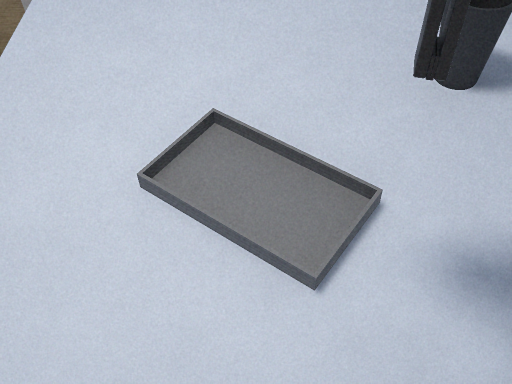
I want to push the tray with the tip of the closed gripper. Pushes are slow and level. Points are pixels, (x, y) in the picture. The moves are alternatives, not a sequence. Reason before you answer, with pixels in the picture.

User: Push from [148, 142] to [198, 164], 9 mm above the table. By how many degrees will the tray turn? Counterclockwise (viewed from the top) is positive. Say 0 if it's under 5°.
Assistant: Center of mass: [257, 191]
Looking along the push, its line passes 1 mm right of the center of mass.
That leaves almost no lever to turn it.
Answer: 0

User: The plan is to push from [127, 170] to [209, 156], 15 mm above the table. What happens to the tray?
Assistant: Center of mass: [257, 191]
Looking along the push, its line passes 52 mm left of the center of mass.
Pushing on the left turns it clockwise.
Answer: It slides, and turns clockwise by about 15° (seen from above).
